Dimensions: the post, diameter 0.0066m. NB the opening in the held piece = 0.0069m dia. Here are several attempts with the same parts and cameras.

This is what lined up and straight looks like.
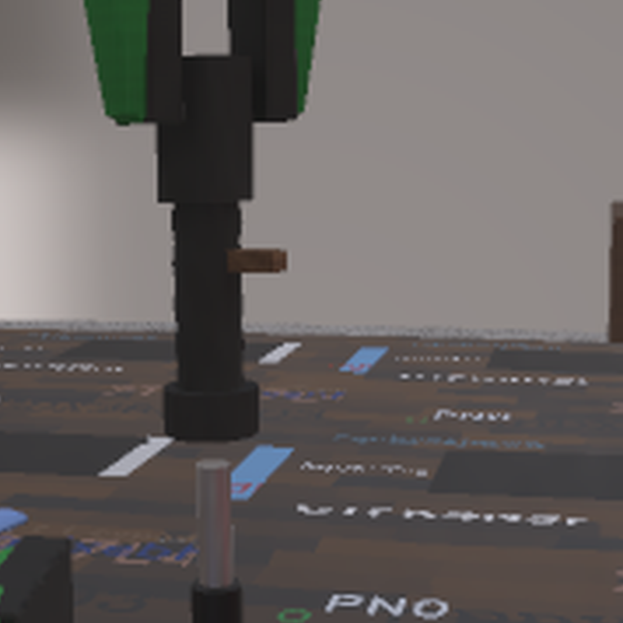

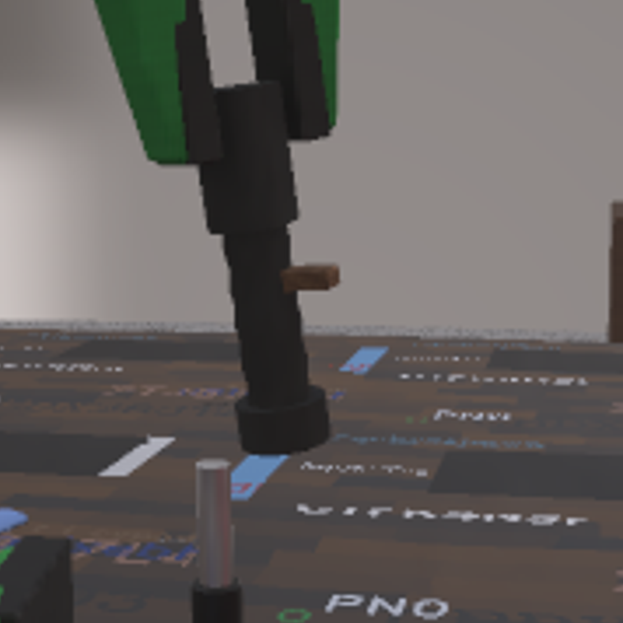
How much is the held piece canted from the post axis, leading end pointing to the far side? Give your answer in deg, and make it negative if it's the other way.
5

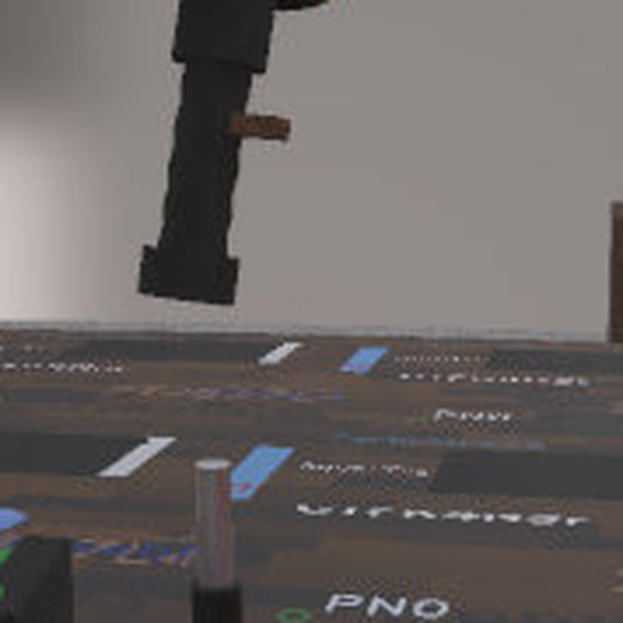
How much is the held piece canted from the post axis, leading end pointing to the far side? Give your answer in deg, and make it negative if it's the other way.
-6
